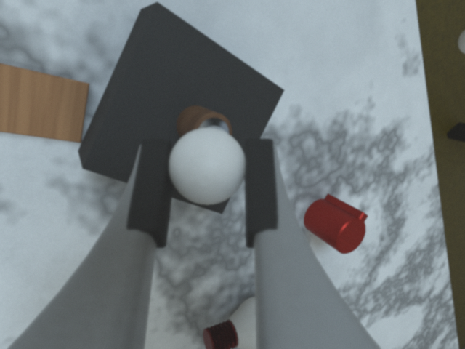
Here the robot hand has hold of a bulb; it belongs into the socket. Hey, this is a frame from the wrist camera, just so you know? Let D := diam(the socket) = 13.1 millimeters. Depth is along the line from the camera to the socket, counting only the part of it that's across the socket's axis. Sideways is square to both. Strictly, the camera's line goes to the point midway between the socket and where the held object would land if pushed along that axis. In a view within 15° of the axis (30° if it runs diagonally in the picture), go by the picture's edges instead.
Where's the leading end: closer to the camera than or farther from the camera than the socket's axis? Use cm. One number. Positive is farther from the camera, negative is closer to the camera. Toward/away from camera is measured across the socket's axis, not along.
-0.30

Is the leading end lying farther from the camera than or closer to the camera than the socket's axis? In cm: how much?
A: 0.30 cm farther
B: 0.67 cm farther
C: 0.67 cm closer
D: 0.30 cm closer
D

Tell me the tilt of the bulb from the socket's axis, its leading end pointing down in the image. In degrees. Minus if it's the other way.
-15

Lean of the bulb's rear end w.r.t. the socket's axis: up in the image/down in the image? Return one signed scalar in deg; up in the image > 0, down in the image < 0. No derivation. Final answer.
-15

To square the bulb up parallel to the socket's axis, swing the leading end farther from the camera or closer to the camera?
Closer

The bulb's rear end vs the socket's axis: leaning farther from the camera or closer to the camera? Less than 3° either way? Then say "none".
Closer

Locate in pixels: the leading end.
(214, 141)

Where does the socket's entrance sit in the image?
(213, 134)

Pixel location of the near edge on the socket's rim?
(199, 126)

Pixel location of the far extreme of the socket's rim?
(226, 142)

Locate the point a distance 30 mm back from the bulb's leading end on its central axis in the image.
(206, 172)

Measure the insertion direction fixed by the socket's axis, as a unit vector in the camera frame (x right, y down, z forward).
[-0.47, -0.32, 0.82]

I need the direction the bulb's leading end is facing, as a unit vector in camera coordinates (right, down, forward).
[0.00, -0.37, 0.93]

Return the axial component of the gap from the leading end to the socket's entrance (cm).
0.89 cm

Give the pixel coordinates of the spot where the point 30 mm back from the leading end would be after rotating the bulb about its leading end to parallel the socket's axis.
(258, 167)

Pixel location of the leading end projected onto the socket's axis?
(223, 140)

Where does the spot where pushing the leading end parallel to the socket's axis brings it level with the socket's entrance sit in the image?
(204, 136)
